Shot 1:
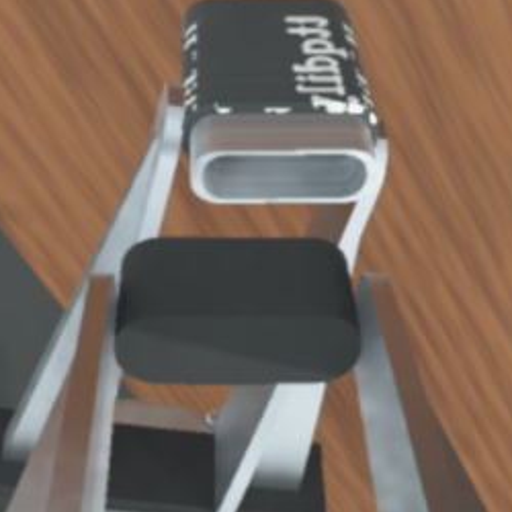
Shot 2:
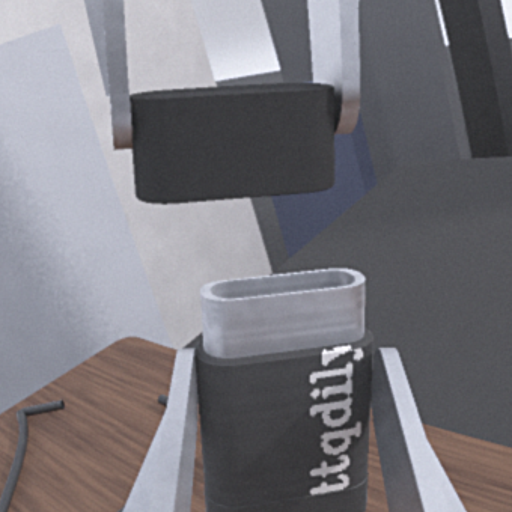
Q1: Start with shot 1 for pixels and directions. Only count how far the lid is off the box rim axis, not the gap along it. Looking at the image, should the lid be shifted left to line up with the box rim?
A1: No
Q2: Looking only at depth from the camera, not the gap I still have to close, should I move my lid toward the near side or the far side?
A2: Toward the near side.
